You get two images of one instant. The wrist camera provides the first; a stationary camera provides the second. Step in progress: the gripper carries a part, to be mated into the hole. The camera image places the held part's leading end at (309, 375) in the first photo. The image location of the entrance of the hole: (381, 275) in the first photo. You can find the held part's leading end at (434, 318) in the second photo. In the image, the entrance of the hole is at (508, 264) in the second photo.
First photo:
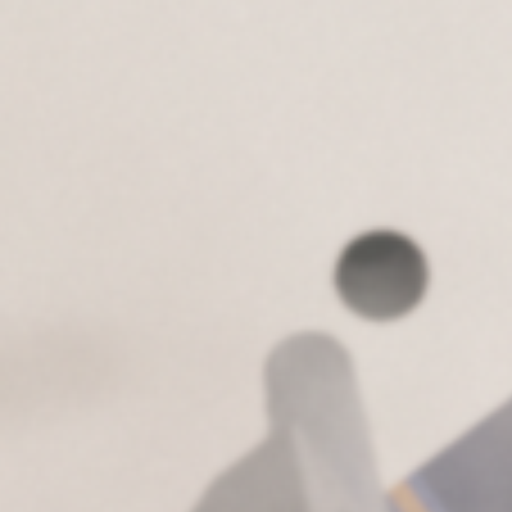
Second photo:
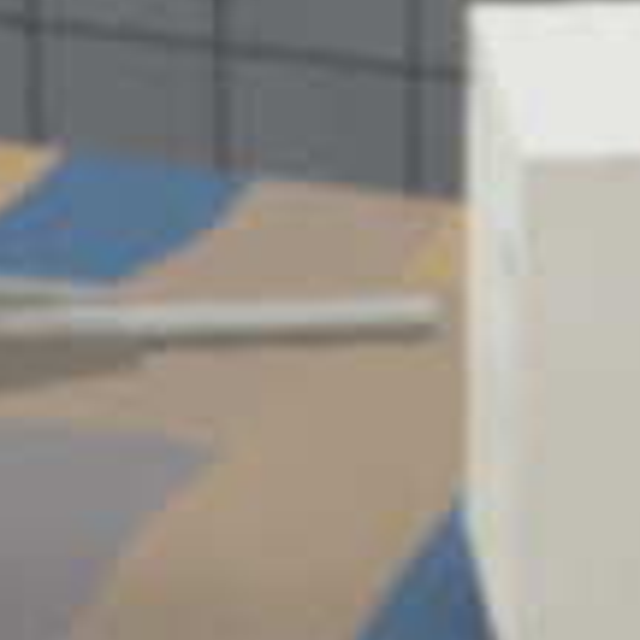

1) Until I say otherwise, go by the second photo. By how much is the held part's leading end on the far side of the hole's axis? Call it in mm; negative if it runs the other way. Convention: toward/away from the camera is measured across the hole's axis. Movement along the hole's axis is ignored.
2.2
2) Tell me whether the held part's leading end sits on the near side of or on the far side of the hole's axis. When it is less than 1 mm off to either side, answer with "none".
Far side
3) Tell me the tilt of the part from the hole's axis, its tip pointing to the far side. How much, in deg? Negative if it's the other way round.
0
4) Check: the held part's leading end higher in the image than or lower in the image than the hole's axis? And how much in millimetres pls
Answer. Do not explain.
6.4 mm lower
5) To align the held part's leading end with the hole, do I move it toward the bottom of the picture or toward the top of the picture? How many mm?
6.4 mm up
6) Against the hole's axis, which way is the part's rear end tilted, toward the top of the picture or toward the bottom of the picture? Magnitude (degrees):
0 degrees
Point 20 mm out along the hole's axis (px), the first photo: (402, 345)
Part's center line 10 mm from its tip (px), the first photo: (316, 415)
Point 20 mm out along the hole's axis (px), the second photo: (349, 269)
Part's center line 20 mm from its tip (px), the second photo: (275, 323)
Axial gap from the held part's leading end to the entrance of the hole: 9.3 mm
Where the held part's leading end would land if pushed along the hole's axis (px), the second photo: (508, 315)
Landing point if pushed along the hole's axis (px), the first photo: (303, 342)
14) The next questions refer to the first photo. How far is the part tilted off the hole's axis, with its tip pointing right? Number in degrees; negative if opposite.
0
